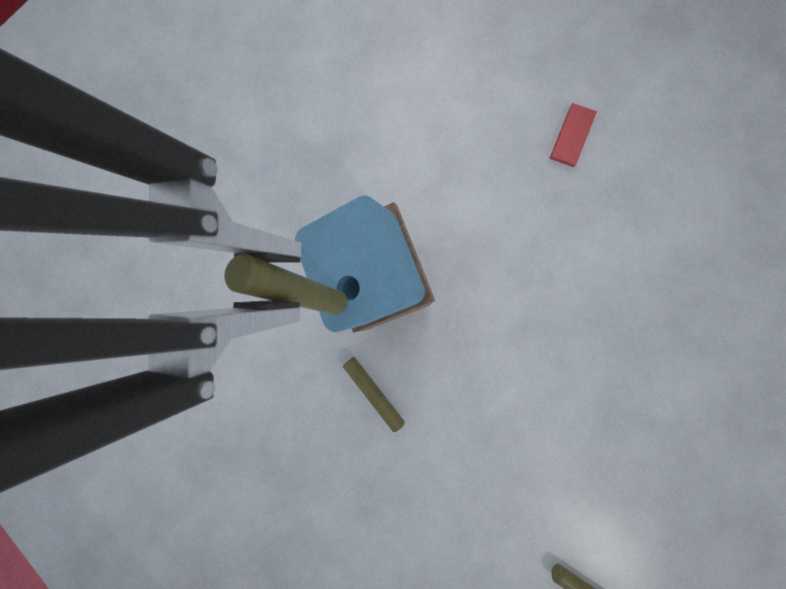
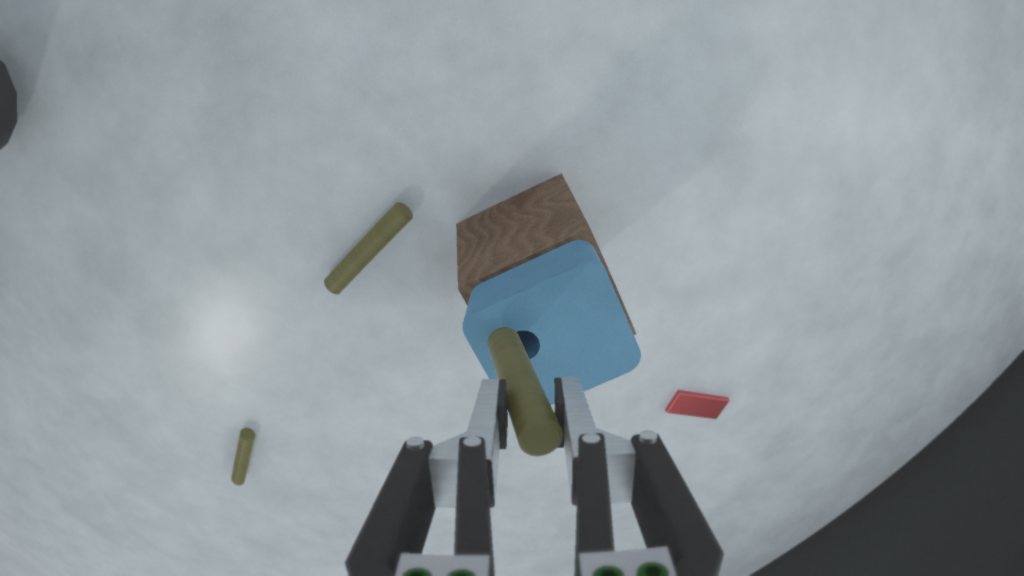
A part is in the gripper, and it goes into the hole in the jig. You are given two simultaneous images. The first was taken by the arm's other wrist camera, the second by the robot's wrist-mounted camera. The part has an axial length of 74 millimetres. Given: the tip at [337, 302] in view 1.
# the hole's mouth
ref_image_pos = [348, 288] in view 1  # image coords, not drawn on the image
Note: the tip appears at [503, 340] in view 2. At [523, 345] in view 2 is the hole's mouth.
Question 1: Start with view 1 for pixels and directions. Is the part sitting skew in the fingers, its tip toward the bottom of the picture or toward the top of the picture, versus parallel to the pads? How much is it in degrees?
Down, 11°
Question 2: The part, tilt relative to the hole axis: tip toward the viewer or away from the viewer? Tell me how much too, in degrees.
Away, 1°
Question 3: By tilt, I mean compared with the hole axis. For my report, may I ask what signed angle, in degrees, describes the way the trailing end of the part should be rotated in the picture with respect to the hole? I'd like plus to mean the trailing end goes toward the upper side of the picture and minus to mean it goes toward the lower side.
-11°
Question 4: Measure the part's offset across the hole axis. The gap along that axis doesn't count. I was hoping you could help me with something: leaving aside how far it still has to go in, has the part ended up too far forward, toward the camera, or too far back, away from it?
back
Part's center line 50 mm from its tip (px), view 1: [281, 285]
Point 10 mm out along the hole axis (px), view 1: [339, 288]
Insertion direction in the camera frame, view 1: [0.31, -0.02, 0.95]
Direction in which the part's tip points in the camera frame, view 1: [0.29, 0.17, 0.94]
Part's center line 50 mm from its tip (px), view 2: [526, 401]
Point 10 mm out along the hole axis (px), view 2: [523, 355]
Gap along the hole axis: 4 mm
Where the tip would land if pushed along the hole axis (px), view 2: [503, 336]
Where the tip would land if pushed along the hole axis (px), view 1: [340, 302]
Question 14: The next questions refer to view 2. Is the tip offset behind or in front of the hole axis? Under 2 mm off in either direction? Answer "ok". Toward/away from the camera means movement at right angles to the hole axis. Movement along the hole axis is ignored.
In front
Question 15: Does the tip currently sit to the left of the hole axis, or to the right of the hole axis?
Left
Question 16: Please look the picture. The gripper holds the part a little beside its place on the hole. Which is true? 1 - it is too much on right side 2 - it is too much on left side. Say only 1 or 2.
2
